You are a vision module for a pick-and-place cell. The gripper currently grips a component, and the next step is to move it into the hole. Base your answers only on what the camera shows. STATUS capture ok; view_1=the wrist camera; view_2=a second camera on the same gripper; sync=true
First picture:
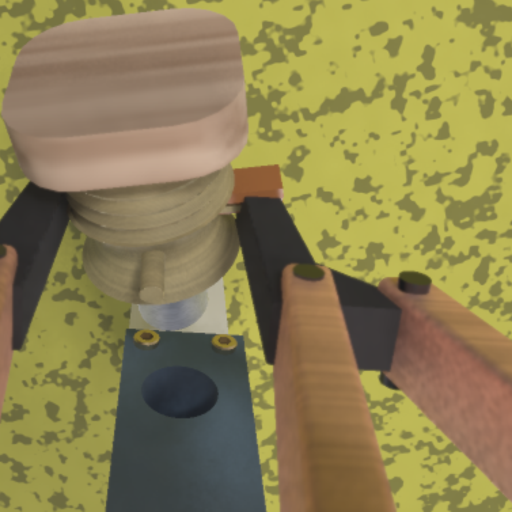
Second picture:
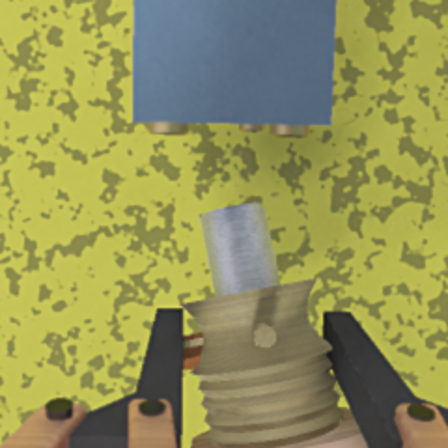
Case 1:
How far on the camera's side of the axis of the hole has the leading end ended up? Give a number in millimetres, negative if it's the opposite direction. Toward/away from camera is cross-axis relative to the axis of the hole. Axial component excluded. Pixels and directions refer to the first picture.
-4.1
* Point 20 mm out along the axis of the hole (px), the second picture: (220, 208)
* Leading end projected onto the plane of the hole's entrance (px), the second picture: (233, 123)
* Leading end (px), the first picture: (173, 303)
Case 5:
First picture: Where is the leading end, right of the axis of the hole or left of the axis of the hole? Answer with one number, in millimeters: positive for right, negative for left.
-3.2
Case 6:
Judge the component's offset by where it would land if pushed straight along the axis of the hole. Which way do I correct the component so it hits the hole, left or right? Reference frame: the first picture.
right
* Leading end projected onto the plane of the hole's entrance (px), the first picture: (167, 378)
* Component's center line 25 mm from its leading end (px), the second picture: (252, 313)
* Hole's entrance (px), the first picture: (179, 391)
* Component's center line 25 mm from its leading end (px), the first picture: (157, 224)
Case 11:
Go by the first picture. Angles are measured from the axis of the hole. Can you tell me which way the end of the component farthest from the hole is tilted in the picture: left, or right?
Left
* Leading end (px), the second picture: (231, 210)
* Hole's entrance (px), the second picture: (222, 123)
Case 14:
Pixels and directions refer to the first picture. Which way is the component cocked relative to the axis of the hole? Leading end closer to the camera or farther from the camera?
Farther
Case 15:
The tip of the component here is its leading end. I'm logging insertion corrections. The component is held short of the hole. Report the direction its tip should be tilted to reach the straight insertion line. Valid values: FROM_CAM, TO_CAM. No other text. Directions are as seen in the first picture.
TO_CAM
